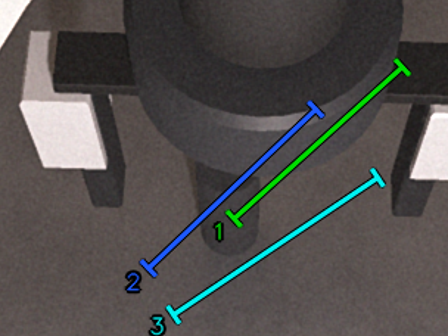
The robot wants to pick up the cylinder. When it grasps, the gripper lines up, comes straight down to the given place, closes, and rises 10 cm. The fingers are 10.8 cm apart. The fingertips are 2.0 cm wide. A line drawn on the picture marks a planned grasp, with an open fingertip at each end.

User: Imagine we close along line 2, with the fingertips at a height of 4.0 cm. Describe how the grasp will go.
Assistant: It's held firmly, and lifts cleanly.
